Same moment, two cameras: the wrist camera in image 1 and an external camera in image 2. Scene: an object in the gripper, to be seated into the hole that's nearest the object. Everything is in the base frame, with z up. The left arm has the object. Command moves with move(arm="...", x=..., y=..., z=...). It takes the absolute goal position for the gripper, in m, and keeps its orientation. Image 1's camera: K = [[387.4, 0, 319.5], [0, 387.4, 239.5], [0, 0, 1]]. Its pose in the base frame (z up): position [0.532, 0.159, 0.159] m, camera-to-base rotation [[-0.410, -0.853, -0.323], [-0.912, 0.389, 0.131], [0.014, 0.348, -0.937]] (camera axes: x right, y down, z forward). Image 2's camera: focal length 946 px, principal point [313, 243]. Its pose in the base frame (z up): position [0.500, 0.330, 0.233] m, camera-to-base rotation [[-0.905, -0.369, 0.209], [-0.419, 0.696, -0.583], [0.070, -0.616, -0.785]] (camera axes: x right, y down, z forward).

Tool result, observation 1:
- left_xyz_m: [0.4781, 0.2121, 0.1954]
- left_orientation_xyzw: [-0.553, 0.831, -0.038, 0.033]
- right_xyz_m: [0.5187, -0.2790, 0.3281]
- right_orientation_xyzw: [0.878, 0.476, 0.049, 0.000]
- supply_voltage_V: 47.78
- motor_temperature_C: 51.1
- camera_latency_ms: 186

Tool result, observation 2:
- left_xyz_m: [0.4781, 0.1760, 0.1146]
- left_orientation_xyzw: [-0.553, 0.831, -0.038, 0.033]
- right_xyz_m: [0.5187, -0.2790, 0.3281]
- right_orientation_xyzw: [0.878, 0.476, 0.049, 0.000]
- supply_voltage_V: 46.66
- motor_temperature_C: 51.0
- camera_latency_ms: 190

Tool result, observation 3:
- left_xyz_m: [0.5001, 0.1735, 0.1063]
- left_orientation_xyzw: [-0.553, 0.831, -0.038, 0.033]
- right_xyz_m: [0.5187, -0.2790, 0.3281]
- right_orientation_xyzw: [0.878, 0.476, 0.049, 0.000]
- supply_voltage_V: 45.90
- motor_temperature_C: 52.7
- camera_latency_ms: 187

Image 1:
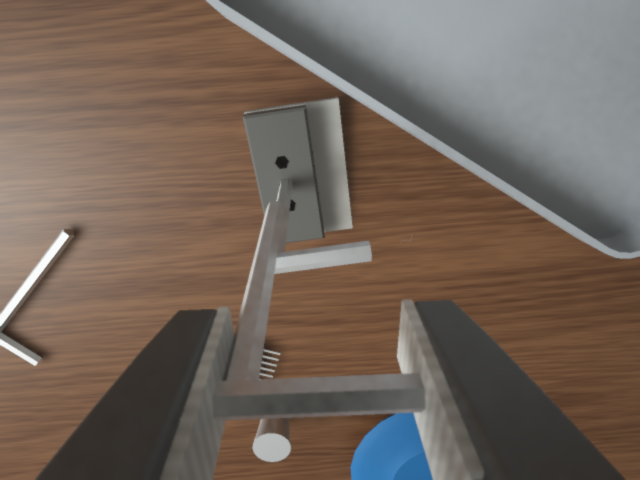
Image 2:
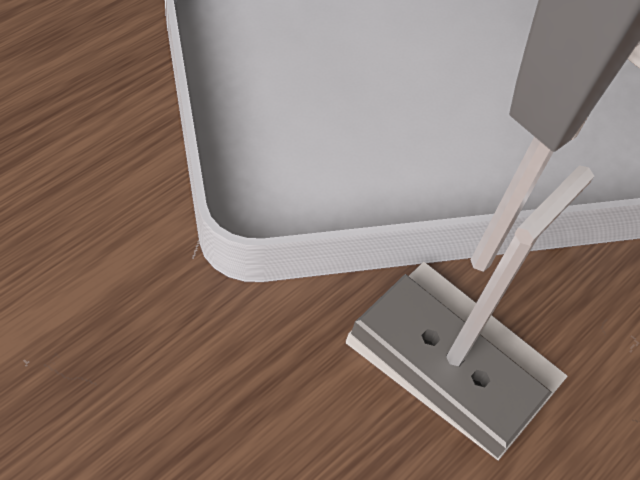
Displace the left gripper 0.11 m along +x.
move(arm="left", x=0.6101, y=0.1735, z=0.1063)
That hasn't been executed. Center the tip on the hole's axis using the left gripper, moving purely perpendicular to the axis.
move(arm="left", x=0.5024, y=0.1729, z=0.1065)
